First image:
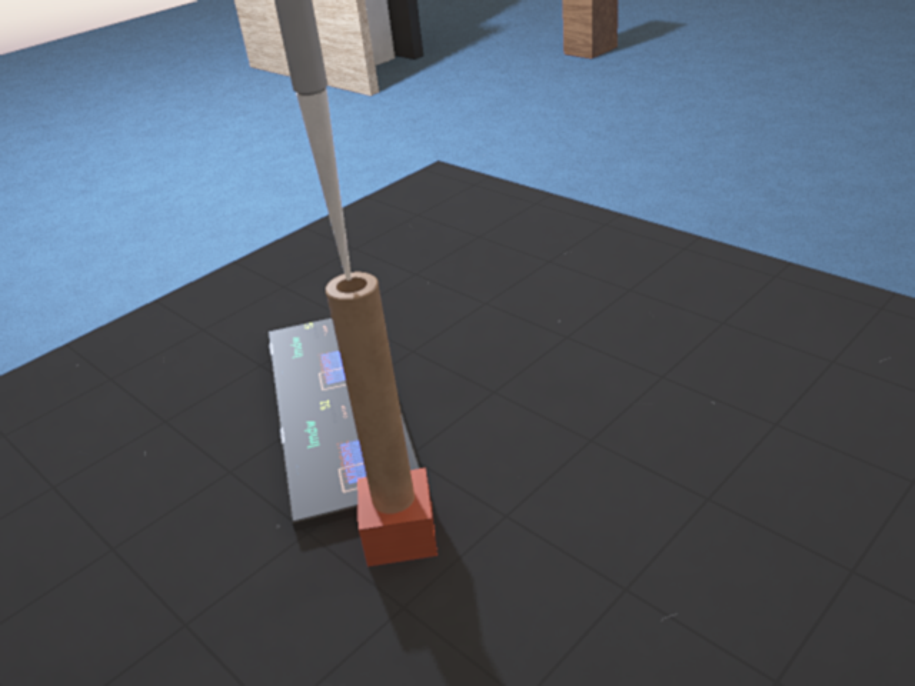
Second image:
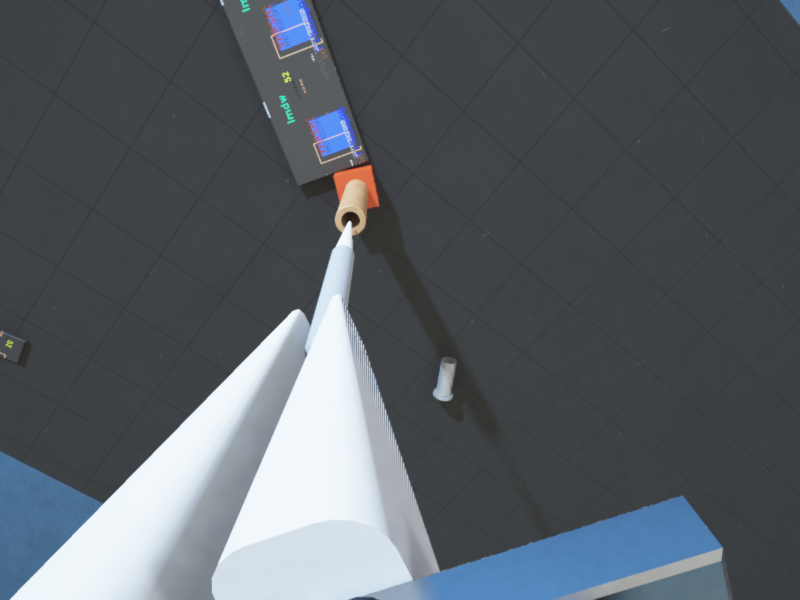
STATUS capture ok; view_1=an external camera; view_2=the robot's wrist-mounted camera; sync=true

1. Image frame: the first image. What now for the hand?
It's lined up and straight, so push it straight in.

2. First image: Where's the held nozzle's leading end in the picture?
[348, 278]

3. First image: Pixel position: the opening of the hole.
[351, 285]

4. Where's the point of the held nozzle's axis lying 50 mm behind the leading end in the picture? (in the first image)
[312, 94]

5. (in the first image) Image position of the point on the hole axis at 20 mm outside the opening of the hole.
[338, 218]

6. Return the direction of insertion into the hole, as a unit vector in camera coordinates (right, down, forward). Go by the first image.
[0.10, 0.82, 0.57]

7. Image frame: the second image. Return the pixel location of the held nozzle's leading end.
[349, 223]

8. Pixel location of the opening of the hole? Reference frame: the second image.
[350, 220]

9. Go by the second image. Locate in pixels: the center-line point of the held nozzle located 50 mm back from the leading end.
[343, 254]

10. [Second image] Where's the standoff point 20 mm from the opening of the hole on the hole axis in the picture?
[348, 231]

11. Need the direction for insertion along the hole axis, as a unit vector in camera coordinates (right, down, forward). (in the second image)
[-0.04, -0.36, 0.93]

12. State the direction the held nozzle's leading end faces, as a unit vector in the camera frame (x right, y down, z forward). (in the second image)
[-0.04, -0.37, 0.93]

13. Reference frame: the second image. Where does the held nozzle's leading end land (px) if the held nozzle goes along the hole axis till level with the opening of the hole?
[349, 221]

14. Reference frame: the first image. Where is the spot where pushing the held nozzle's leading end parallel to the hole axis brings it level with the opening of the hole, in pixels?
[350, 286]

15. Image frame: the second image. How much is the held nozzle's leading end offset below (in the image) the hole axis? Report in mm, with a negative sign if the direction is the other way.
+1

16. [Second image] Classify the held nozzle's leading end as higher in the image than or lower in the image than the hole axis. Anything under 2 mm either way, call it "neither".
neither

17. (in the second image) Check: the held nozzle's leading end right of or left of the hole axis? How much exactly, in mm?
0 mm
